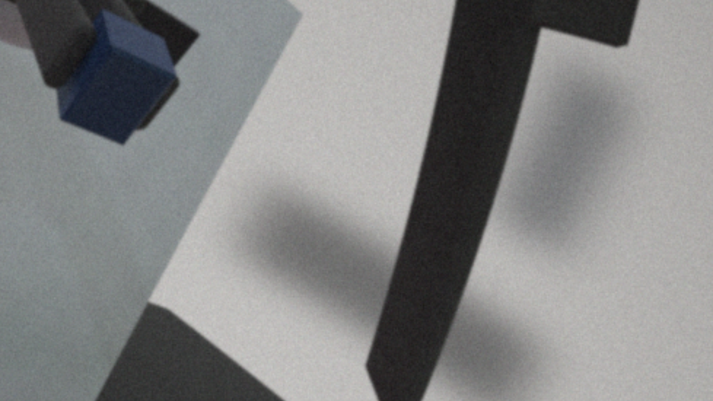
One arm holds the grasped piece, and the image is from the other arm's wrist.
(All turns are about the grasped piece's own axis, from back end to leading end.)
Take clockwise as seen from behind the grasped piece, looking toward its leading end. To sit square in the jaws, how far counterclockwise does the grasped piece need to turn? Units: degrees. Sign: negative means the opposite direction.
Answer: 5
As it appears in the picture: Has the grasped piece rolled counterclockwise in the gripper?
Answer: Yes
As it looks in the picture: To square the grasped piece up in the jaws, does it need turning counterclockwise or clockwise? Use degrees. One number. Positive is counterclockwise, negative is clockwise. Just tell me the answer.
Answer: -5
